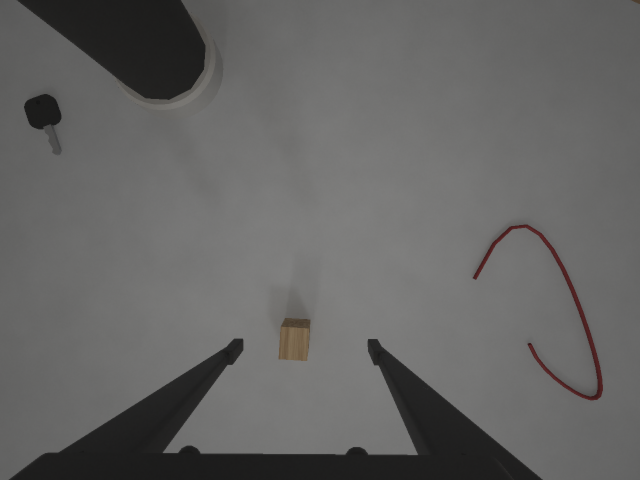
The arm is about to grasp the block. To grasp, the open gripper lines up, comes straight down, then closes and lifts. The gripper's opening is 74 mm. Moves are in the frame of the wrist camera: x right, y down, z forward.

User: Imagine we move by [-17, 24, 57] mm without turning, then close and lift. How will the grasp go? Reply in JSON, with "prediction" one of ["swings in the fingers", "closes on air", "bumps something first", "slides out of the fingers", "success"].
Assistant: {"prediction": "success"}
